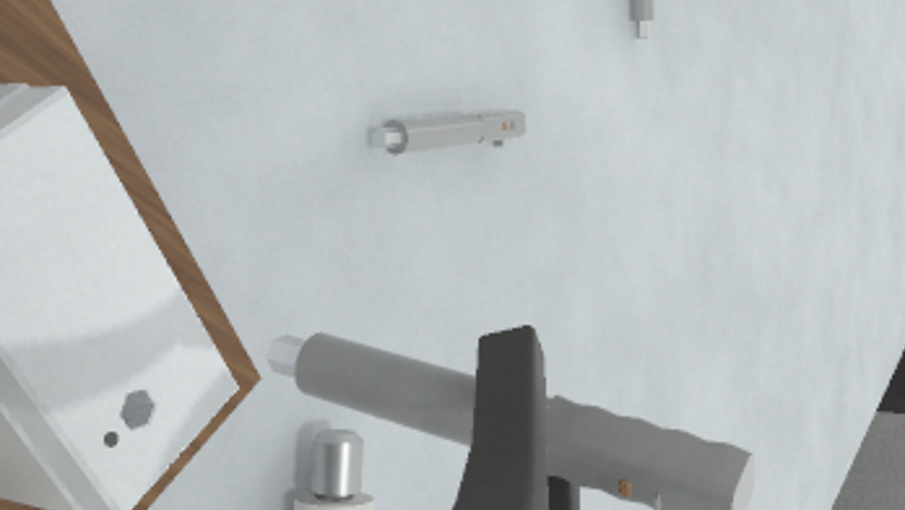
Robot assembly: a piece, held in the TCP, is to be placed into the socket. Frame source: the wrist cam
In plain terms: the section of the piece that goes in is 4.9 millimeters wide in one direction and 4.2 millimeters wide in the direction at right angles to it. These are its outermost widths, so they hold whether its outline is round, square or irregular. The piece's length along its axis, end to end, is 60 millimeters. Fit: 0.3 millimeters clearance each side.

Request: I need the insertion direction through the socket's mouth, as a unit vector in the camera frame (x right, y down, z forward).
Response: [-0.86, -0.04, 0.50]

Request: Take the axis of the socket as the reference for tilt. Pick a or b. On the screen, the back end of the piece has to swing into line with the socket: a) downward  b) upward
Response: b

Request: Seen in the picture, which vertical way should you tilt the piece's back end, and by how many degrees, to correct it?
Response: Up, 8°

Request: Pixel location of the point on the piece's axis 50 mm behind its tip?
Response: x=648, y=464

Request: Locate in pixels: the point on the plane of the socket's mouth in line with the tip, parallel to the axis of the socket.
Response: x=154, y=338

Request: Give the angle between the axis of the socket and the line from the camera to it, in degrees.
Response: 41 degrees

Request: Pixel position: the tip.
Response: x=278, y=352

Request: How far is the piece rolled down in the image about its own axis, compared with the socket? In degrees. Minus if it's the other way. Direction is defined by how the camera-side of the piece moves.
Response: 3

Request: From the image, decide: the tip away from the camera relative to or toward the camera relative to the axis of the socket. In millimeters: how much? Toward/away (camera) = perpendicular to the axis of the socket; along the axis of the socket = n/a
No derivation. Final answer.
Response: 0 mm

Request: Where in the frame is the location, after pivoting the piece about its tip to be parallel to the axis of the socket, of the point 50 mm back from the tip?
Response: x=644, y=394

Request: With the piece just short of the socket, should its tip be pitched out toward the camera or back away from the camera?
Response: Back away from the camera

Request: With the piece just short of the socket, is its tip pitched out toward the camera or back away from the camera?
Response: Out toward the camera

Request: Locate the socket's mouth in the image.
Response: x=138, y=409
